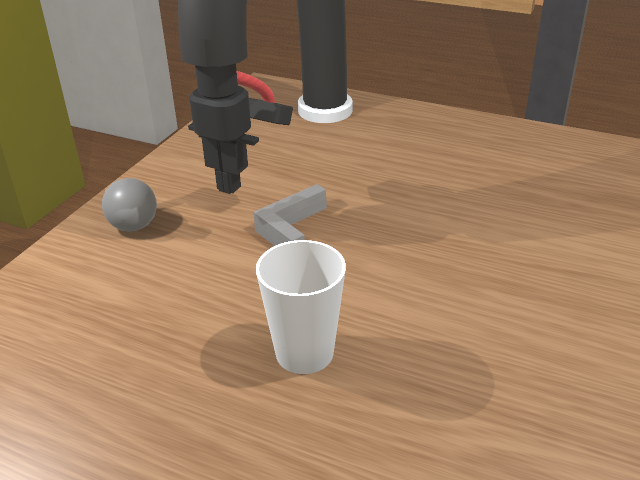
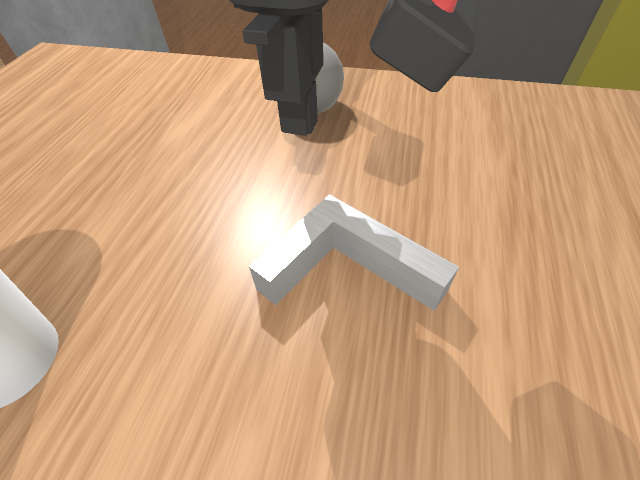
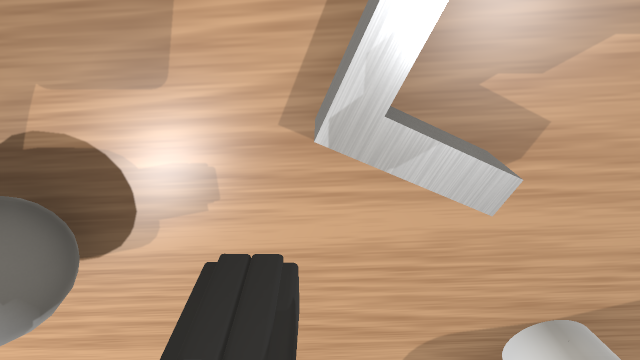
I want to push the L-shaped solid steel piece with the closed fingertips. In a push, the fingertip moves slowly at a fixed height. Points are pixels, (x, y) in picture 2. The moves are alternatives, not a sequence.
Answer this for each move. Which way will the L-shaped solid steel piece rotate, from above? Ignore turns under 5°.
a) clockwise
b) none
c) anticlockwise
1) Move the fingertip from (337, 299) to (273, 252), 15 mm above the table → a
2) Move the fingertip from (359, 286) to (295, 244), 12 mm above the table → a
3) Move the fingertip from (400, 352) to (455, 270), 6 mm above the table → c
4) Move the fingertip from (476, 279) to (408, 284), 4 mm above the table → a
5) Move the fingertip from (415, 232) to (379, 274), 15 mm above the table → a
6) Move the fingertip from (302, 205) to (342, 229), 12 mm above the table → a
